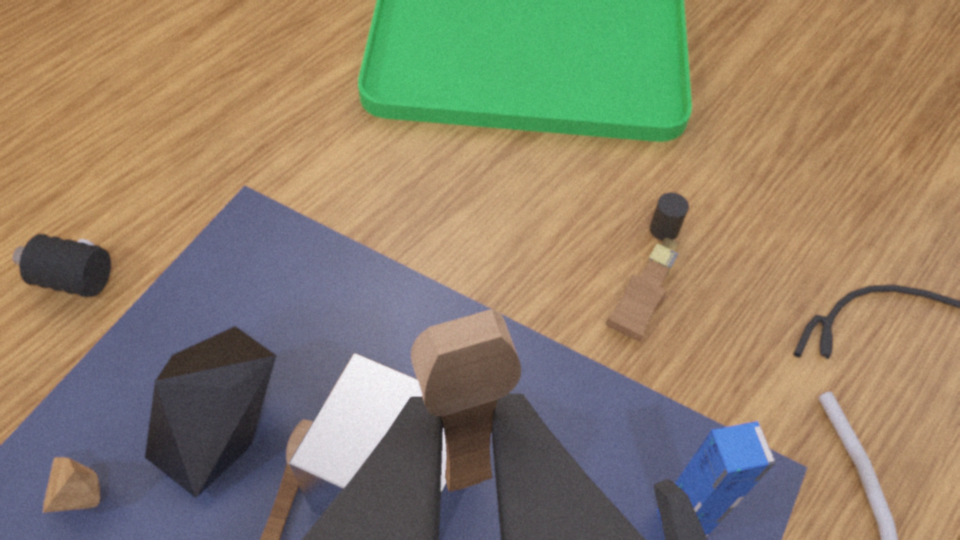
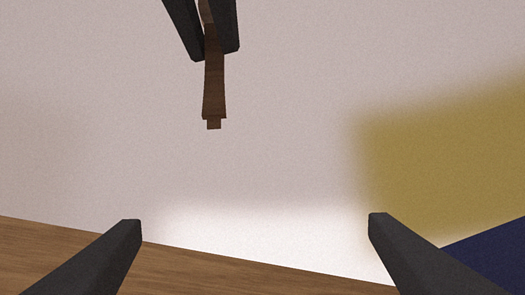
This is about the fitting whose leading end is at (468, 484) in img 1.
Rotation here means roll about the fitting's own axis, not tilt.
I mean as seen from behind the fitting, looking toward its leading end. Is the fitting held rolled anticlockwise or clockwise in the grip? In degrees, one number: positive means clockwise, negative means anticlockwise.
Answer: -16.2
